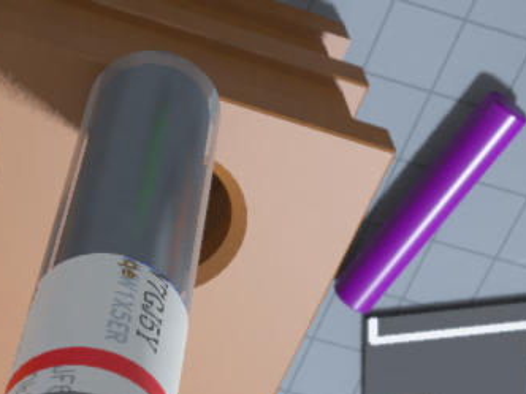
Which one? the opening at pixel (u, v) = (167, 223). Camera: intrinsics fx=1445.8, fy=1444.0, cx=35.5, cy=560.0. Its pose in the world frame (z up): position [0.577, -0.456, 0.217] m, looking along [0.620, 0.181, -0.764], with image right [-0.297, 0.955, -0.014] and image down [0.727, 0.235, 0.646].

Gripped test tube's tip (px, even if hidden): (154, 109)
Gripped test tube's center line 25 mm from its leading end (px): (131, 214)
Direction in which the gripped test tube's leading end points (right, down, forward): [0.17, -0.72, 0.67]
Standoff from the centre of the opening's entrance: 1.7 mm
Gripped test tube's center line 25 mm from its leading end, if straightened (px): (164, 193)
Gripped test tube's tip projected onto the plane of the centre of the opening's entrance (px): (154, 104)

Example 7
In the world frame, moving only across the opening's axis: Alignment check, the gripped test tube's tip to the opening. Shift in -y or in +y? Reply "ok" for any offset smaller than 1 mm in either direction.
+y

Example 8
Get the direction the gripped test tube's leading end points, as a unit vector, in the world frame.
[-0.16, 0.11, -0.98]

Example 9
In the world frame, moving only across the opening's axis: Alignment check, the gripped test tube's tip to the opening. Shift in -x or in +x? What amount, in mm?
16.0 mm +x

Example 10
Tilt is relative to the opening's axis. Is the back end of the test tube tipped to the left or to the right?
left

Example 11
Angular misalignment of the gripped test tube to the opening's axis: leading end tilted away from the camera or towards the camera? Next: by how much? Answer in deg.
5° towards

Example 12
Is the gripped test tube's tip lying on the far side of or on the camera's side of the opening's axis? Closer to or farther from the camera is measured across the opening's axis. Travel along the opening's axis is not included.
Camera's side
